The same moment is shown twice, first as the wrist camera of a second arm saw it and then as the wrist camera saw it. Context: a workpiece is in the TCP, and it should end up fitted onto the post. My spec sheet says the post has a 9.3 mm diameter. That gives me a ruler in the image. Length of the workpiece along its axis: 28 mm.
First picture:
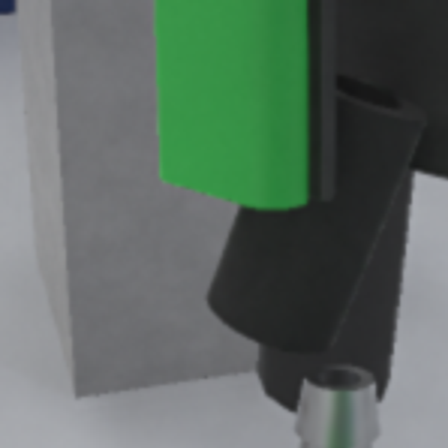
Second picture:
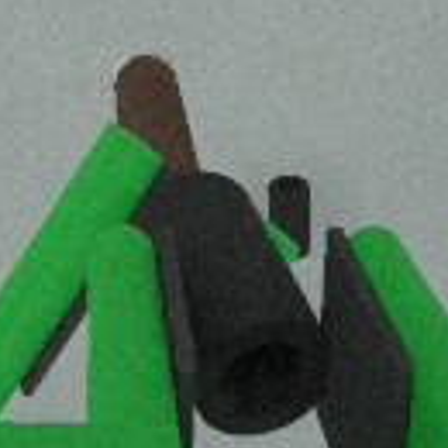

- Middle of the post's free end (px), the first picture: [339, 377]
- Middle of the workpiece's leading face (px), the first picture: [270, 319]
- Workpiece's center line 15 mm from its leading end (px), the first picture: [317, 199]
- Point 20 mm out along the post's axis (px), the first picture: [347, 190]
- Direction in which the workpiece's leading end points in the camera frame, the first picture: [-0.31, 0.82, 0.48]
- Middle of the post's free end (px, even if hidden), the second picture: [182, 316]
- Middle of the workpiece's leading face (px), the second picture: [190, 225]
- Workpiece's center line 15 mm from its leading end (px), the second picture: [228, 303]
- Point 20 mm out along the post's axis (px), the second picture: [194, 392]
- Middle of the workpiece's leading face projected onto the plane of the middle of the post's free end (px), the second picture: [188, 218]
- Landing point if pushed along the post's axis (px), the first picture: [269, 341]
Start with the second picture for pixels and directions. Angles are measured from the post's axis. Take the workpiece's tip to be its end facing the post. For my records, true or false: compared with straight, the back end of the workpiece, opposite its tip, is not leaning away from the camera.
False
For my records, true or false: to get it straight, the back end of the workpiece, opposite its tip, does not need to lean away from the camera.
True
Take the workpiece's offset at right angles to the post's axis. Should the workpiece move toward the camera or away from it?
away
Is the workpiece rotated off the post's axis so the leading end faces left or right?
Left
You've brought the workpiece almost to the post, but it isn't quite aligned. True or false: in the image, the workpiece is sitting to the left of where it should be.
False
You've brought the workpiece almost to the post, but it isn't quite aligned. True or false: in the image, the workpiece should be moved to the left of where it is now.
True
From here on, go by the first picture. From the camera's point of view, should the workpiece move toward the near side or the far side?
Toward the near side.
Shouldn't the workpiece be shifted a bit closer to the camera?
Yes
